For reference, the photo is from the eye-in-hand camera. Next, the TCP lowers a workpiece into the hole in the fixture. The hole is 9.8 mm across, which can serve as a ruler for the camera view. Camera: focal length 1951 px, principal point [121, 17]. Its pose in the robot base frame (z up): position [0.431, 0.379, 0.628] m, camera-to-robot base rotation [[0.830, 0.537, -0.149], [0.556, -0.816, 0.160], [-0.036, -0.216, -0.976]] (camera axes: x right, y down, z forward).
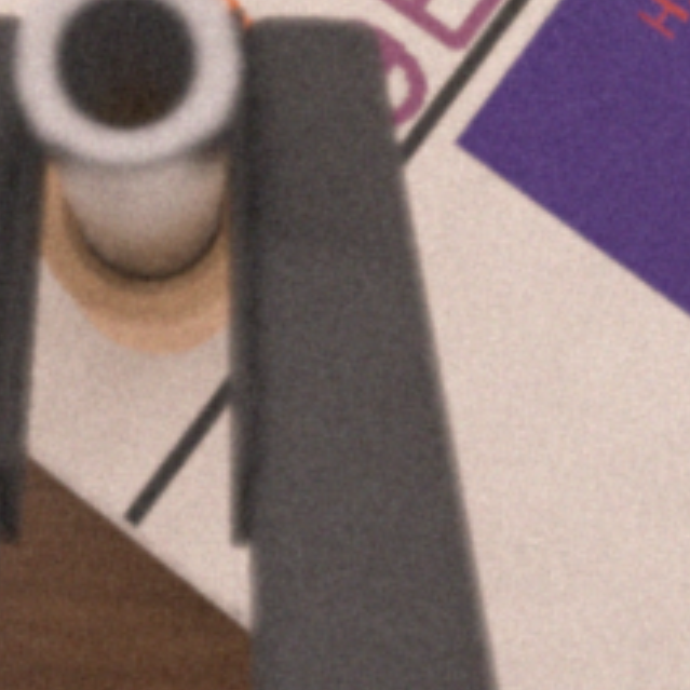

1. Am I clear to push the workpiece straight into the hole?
Yes. It's lined up and straight, so guide it straight in.
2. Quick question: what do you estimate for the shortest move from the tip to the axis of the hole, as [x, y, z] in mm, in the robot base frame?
[0.1, 0.0, 0.0]
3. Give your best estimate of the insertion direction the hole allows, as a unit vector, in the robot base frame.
[0.00, 0.00, -1.00]
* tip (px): [148, 204]
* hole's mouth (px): [150, 205]
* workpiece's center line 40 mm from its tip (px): [132, 98]
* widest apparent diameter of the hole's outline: 151 px
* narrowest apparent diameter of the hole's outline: 149 px
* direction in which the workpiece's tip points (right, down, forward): [0.03, 0.21, 0.98]
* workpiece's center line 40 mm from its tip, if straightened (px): [129, 96]
